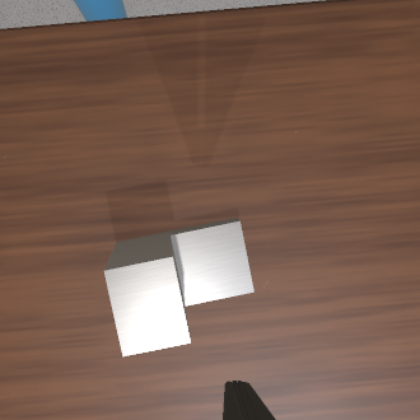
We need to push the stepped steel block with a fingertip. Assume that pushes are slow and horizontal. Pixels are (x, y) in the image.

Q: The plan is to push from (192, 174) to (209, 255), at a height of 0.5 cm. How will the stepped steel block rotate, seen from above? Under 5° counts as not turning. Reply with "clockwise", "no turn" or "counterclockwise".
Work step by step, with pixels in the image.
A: In the image, it goes mostly down.
The center of mass is at (162, 281). Projected to the push's height, it's at (162, 270).
The push's line passes right of the center of mass.
Pushing down, right of the center of mass, turns it clockwise.
Answer: clockwise
